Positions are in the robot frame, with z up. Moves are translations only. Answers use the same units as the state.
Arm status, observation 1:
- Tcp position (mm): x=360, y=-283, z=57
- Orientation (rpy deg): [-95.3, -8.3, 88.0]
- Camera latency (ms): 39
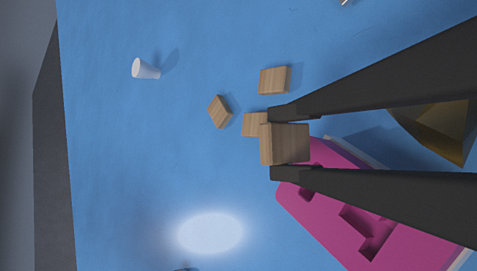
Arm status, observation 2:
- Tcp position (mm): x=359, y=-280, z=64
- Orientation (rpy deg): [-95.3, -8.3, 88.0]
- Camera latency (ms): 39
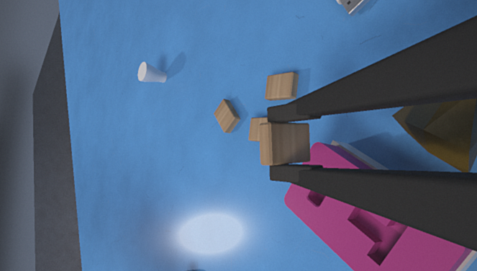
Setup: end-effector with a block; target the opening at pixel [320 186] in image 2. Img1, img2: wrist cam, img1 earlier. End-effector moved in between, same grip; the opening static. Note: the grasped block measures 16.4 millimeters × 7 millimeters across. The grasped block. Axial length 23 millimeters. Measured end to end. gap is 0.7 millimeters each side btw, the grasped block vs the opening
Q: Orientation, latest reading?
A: [-95.3, -8.3, 88.0]
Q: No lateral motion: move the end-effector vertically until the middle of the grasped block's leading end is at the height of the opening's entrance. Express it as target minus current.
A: x=0, y=0, z=-18
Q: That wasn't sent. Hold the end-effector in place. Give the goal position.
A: x=359, y=-280, z=64
